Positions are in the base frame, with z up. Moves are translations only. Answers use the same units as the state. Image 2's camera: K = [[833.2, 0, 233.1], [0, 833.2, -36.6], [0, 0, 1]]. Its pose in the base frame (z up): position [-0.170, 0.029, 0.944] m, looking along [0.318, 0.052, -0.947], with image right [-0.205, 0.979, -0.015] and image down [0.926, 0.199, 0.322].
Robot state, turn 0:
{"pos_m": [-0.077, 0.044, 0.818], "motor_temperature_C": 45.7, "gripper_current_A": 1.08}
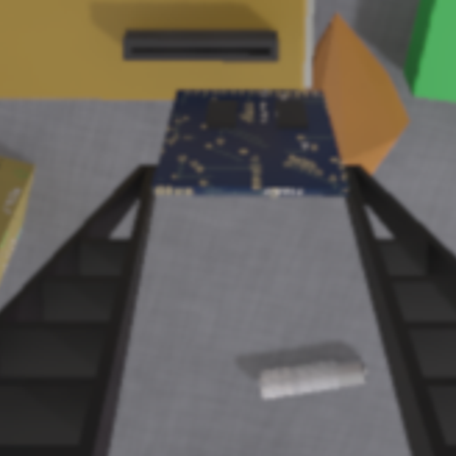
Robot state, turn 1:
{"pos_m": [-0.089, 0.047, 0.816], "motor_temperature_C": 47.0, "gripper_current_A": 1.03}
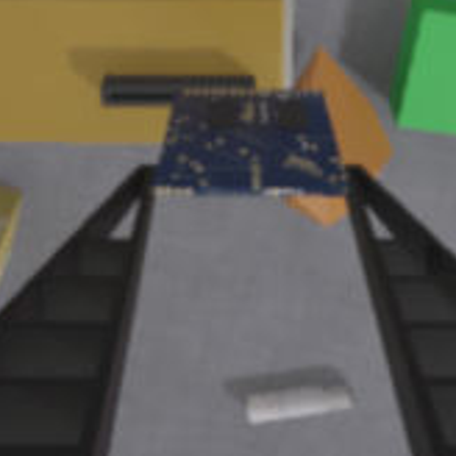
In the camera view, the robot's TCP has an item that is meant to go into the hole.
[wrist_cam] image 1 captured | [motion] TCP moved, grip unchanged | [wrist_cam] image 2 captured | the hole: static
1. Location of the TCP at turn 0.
[-0.077, 0.044, 0.818]

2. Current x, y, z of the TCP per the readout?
[-0.089, 0.047, 0.816]

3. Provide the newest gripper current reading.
1.03 A

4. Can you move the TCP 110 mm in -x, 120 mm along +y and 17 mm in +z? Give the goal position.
[-0.199, 0.167, 0.833]
